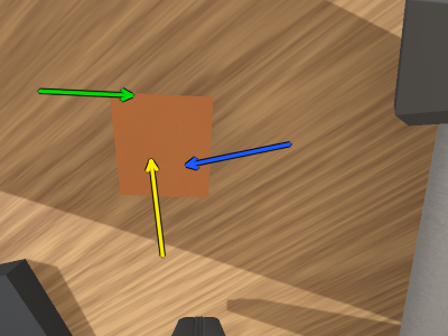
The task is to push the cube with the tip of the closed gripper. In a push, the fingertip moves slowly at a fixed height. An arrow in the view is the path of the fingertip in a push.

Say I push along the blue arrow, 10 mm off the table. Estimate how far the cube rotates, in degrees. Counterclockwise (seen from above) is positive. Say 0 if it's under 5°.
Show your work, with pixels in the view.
The push goes from [289, 144] to [187, 165].
In the view, it goes mostly left.
The center of mass is at [168, 144].
The push's line passes below the center of mass.
Pushing left, below the center of mass, turns it clockwise.
Answer: -23
